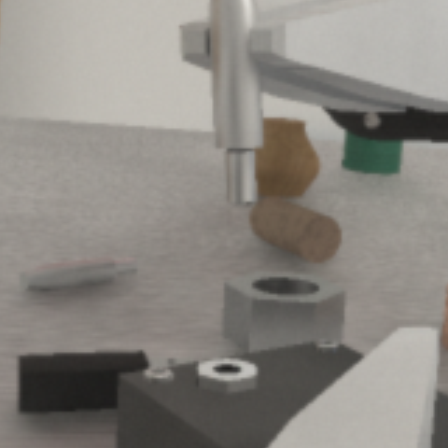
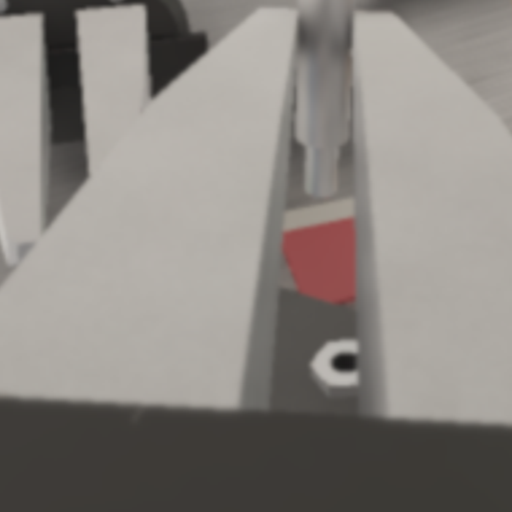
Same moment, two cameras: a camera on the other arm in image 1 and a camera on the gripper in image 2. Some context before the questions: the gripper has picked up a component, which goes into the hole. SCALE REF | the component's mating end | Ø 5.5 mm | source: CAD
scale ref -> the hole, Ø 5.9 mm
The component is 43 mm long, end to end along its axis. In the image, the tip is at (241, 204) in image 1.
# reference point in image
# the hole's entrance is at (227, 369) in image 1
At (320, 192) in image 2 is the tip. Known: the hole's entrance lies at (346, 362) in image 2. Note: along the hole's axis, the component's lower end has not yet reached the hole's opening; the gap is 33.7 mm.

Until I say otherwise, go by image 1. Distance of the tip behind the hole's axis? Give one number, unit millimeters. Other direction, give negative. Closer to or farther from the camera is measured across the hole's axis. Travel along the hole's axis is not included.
-2.2
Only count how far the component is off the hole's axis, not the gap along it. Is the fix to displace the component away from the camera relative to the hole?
Yes
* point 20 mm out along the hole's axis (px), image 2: (337, 266)
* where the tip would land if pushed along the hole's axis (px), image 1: (231, 373)
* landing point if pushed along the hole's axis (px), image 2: (335, 357)
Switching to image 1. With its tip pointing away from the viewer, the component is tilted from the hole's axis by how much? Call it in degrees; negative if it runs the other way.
-3
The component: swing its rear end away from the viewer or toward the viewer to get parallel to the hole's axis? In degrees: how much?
3° toward
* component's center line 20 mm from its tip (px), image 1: (237, 97)
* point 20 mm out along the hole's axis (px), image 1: (233, 271)
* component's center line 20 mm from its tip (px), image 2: (323, 86)
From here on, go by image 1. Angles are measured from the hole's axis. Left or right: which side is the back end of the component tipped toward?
Left
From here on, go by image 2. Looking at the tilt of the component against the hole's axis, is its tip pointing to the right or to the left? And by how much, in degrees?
6° left
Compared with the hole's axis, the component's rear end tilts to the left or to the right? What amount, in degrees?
6° right
